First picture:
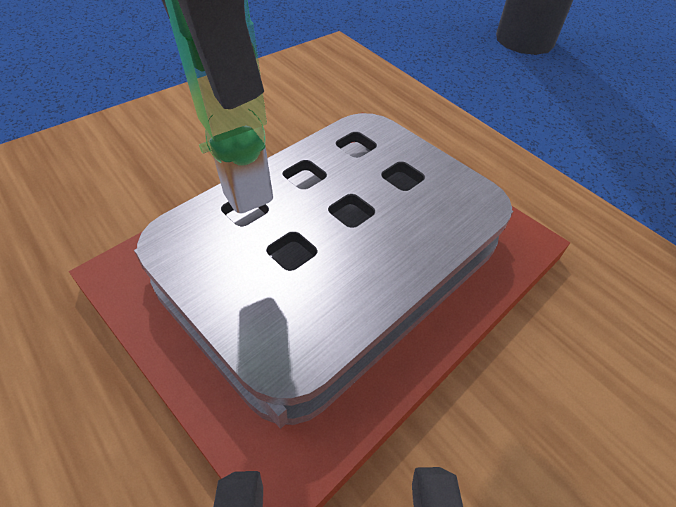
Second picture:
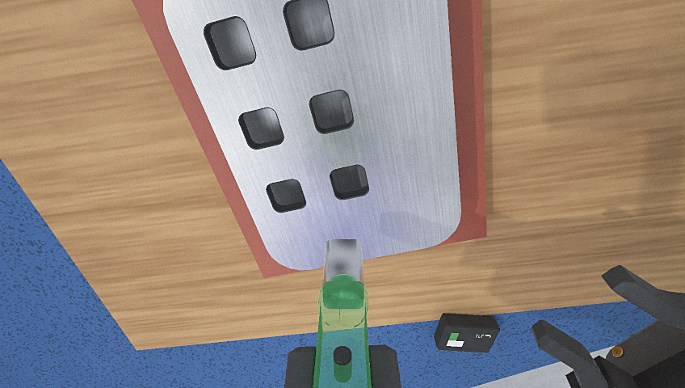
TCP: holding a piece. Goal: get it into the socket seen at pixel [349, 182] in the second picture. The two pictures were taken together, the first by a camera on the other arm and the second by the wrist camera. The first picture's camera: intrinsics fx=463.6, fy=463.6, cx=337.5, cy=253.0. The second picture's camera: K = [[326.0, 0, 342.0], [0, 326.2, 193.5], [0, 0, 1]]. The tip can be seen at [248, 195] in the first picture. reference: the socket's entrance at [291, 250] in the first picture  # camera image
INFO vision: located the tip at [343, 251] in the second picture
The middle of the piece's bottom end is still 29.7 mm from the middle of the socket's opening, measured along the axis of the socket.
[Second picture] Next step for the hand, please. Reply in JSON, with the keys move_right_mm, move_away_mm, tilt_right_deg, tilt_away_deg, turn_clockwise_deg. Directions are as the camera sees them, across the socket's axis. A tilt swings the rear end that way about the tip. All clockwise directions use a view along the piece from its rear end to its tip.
{"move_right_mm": 3.3, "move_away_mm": -11.9, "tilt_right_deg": 1, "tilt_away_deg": -3, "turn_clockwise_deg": -13}
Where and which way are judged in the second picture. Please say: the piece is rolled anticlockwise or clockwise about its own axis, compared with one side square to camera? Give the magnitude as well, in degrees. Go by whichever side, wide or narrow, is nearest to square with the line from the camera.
0.8 deg anticlockwise
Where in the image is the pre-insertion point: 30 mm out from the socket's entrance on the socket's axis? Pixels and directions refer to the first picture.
[288, 188]
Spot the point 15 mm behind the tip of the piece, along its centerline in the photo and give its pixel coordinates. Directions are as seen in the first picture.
[240, 156]
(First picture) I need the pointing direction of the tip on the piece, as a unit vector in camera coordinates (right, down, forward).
[0.00, 0.62, 0.78]
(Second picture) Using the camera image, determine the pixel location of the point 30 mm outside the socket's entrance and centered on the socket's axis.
[352, 224]
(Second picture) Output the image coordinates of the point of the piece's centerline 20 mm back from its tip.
[343, 297]
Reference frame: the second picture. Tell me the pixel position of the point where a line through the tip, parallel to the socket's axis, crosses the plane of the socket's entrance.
[342, 207]
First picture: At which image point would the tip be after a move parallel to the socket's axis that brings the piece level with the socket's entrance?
[257, 257]
